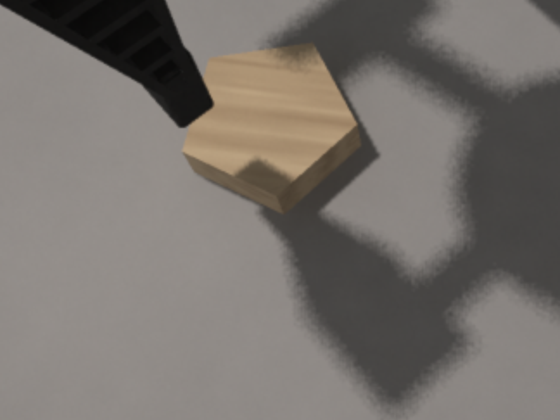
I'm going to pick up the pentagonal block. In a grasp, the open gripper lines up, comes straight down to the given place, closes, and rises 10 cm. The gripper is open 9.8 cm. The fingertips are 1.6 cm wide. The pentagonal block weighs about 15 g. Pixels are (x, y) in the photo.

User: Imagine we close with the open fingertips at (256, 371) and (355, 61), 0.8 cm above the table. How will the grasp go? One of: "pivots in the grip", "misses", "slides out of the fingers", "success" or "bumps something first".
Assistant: slides out of the fingers
